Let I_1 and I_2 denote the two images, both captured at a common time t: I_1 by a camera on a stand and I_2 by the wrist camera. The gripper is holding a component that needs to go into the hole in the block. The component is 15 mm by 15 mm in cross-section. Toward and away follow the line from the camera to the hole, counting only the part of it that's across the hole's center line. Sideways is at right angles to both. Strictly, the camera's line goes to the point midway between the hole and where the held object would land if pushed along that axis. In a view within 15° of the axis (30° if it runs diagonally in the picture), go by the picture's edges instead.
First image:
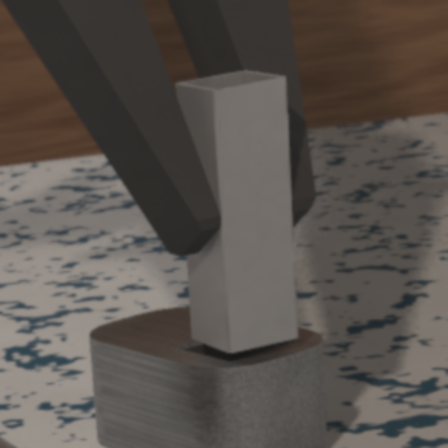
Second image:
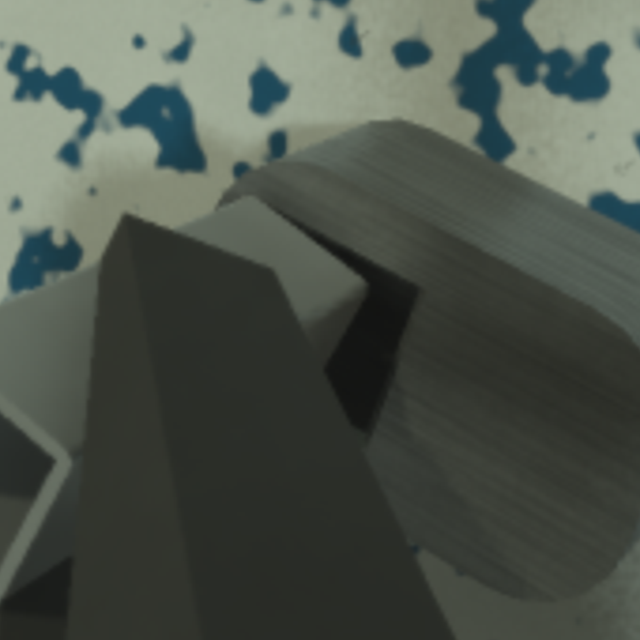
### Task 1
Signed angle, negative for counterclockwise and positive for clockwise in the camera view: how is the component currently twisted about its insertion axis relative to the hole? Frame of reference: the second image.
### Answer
9.3°
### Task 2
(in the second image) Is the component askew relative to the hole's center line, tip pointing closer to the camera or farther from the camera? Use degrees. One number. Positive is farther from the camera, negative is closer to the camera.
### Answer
0.0
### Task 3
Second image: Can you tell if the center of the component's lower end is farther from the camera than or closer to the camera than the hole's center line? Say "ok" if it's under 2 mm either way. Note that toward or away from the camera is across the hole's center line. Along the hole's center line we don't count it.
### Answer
ok
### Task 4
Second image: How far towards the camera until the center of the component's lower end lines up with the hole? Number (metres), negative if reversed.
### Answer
0.001
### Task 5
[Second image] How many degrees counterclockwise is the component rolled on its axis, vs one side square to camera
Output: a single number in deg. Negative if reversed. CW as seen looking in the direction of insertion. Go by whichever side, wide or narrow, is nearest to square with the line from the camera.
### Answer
27.9
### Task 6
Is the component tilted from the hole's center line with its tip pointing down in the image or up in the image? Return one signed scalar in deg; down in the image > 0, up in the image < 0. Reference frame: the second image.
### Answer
0.0
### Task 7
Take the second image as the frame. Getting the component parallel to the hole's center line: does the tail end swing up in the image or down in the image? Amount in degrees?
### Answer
0.0°
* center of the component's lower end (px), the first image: (244, 337)
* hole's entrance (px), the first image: (236, 343)
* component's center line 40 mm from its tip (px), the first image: (232, 127)
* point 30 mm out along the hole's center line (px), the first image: (227, 189)
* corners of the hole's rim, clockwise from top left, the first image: (177, 346), (241, 328), (295, 340), (230, 359)
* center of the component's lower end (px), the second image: (274, 299)
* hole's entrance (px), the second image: (317, 326)
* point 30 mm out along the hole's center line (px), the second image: (151, 425)
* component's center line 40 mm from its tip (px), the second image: (29, 433)
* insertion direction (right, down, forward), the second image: [0.49, -0.11, 0.86]
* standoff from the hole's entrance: 0.002 m
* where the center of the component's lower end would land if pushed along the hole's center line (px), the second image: (285, 293)
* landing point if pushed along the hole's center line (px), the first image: (245, 348)
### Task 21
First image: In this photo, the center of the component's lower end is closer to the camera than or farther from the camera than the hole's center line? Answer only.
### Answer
closer
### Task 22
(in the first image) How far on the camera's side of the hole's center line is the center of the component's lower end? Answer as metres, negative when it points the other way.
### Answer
0.004
